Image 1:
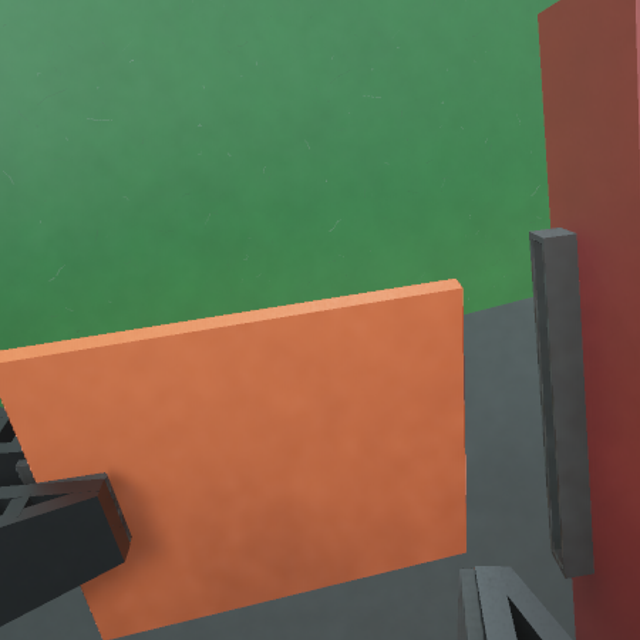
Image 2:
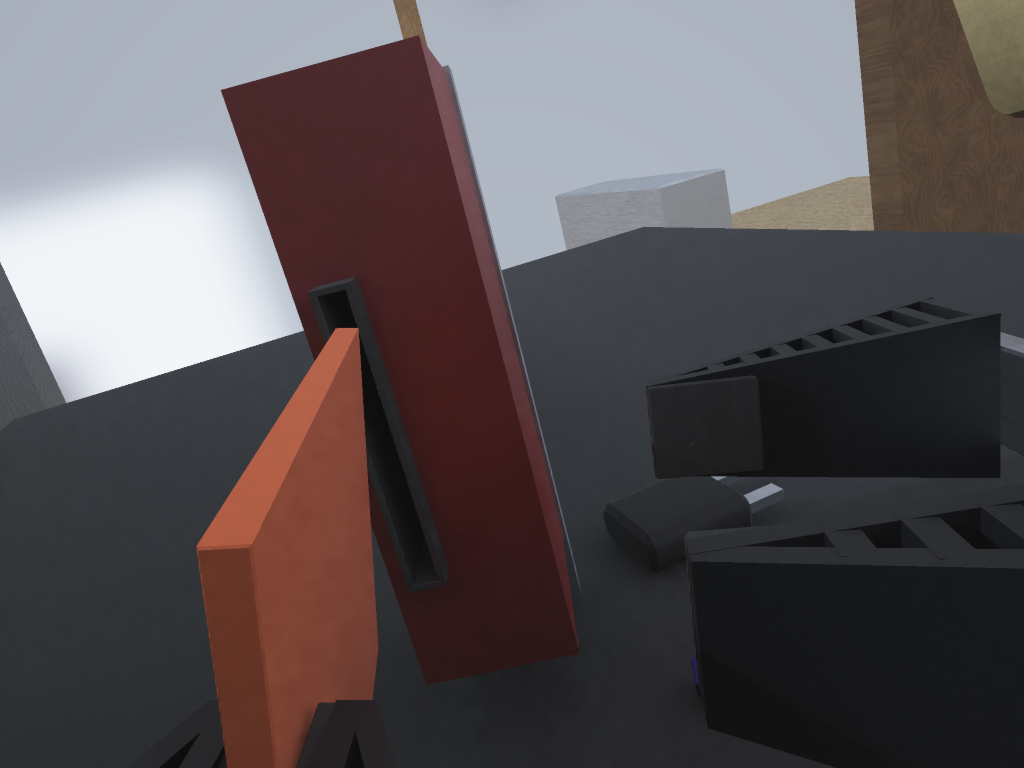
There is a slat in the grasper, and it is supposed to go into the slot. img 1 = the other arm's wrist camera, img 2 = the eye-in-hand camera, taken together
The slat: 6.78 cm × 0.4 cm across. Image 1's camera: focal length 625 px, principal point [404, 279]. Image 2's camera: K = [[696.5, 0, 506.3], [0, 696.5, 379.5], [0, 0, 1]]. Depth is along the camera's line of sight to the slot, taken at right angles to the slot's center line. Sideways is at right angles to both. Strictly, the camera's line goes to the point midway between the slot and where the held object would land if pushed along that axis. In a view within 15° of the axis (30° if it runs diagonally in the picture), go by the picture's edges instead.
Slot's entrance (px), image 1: [547, 410]
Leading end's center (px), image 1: [462, 429]
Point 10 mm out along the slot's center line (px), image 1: [499, 417]
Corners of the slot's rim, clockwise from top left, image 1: [531, 240], [541, 244], [562, 567], [552, 550]
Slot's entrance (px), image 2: [381, 448]
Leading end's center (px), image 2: [358, 499]
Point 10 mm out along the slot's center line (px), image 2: [373, 468]
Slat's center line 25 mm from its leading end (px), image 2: [343, 568]
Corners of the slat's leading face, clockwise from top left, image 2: [336, 328], [358, 327], [378, 647], [358, 648]
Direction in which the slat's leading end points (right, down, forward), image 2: [-0.10, -0.28, 0.96]
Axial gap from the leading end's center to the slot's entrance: 17 mm
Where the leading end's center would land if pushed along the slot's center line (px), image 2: [375, 461]
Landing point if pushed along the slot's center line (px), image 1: [544, 416]
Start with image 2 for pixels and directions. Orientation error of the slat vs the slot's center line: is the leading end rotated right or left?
Left
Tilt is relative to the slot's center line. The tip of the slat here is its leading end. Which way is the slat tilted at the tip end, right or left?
Left
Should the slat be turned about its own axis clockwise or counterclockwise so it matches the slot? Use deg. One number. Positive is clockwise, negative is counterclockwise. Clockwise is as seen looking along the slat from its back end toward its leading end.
-14
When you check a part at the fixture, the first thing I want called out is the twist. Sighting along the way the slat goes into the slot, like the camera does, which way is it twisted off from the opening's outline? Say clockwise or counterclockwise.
clockwise
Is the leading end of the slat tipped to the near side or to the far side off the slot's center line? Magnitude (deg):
4 degrees to the far side
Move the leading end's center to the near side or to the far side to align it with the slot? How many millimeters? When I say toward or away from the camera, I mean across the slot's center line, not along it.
3 mm to the near side
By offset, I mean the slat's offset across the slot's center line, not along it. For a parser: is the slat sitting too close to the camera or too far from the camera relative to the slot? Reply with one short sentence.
It is too far from the camera.
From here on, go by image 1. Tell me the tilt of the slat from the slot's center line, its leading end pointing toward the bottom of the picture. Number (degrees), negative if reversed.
-3
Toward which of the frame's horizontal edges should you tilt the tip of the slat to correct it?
Toward the bottom edge
